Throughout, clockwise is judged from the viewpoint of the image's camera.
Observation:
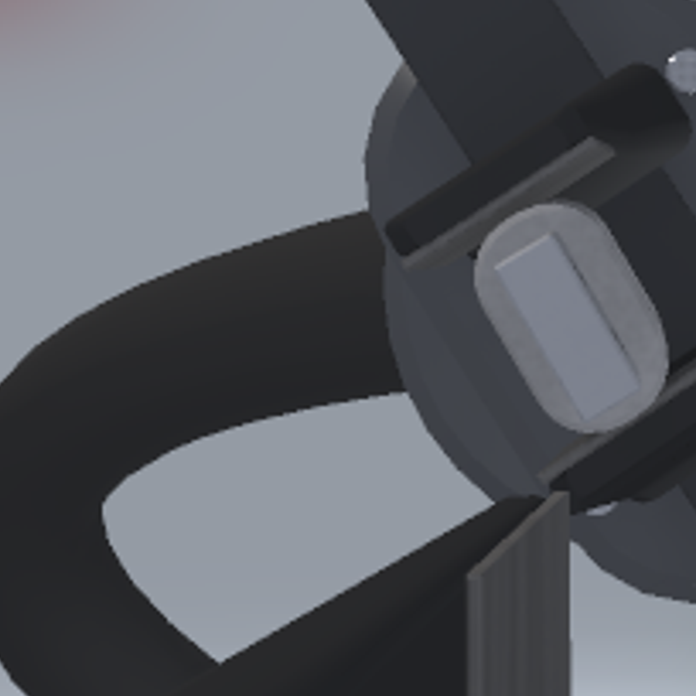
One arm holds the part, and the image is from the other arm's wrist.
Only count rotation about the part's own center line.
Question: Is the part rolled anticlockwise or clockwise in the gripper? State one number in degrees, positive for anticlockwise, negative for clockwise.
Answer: -3

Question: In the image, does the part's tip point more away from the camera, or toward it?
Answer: toward

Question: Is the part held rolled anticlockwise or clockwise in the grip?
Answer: clockwise
